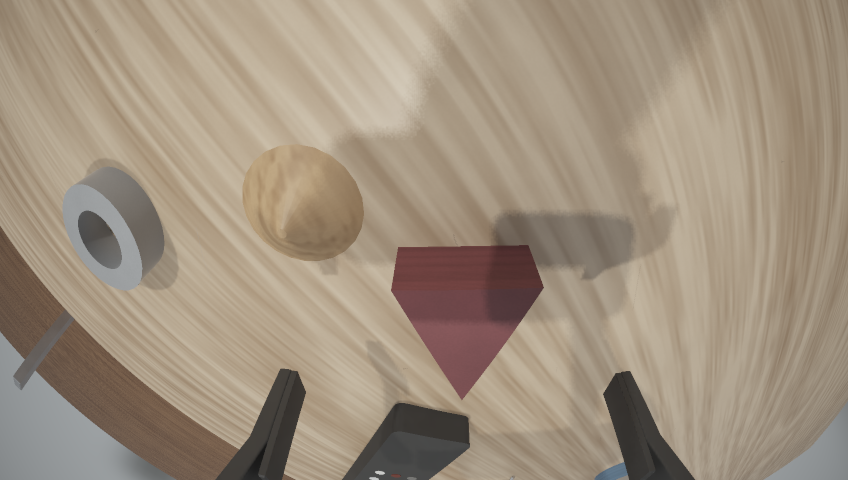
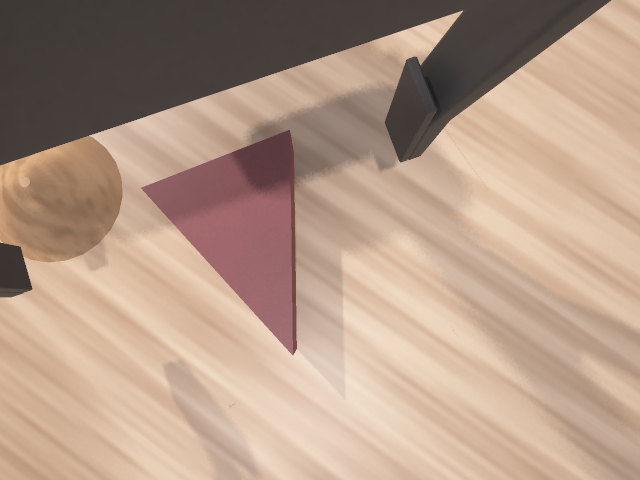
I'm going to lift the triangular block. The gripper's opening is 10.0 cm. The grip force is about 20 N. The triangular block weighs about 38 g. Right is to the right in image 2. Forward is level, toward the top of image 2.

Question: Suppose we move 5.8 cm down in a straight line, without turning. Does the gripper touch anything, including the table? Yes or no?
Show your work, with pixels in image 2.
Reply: Path of the gripper's tip: (212, 204) to (244, 234)
Height above the table: 5.1 cm to -0.7 cm
After 5.2 cm, a finger hits the table at (382, 198).
Answer: Yes
